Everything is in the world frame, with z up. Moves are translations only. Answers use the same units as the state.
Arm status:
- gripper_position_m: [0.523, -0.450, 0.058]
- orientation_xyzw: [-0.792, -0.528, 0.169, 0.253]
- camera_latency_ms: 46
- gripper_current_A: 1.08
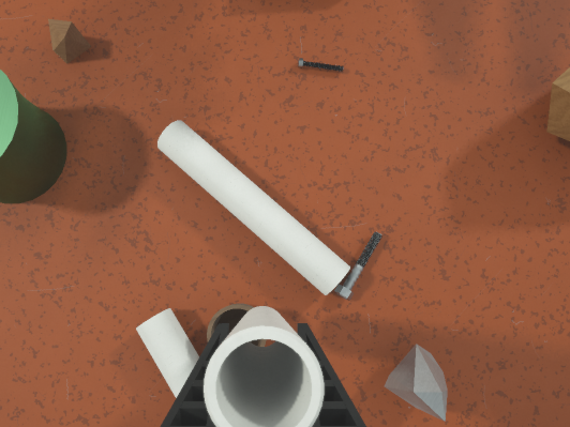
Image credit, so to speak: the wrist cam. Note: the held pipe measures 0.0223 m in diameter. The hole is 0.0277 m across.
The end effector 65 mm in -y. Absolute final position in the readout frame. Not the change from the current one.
[0.523, -0.515, 0.058]
